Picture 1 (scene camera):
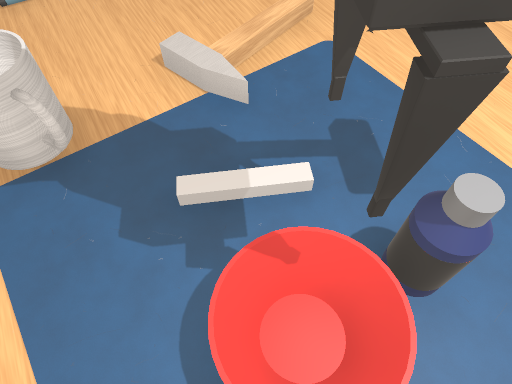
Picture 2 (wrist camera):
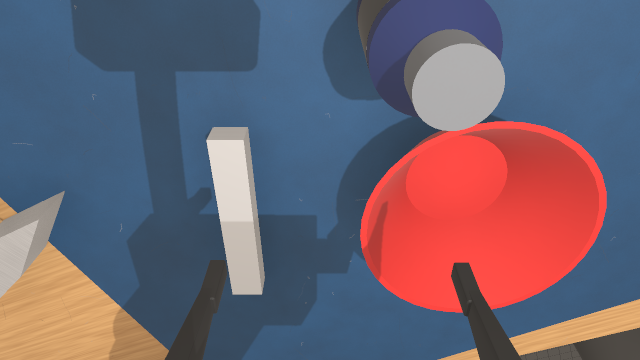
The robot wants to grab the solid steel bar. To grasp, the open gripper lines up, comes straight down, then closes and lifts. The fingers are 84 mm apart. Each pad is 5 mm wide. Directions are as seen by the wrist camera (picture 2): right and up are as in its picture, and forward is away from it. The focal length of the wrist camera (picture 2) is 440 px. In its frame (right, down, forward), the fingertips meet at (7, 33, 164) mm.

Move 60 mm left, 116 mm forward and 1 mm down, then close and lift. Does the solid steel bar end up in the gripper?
No.

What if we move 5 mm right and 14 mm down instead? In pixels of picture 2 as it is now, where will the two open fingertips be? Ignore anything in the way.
(241, 303) and (466, 305)

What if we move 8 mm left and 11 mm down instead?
(206, 295) and (431, 297)
